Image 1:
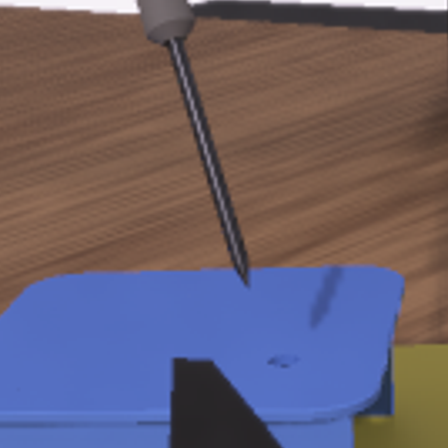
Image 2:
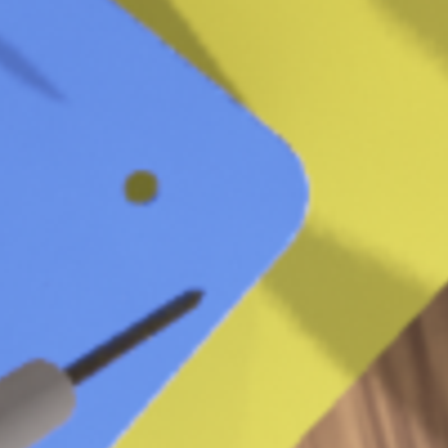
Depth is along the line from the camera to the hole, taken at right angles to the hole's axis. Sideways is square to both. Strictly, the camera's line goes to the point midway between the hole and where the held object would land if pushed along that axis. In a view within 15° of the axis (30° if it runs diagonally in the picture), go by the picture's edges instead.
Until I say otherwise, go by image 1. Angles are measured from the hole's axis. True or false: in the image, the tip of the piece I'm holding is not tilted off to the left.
True
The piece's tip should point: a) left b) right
a
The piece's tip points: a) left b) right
b
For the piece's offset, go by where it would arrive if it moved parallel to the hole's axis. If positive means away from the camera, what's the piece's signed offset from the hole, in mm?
-10.0 mm
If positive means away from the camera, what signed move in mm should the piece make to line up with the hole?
+10.0 mm
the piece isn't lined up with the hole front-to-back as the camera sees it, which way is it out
forward, toward the camera
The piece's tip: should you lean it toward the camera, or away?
away
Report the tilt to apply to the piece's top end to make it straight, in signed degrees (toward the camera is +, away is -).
+29°
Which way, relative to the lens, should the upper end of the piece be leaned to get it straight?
Toward the lens
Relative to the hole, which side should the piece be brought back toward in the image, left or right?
Right
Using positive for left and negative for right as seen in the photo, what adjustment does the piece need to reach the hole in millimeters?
-4.5 mm
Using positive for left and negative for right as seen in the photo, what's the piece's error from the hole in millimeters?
+4.5 mm
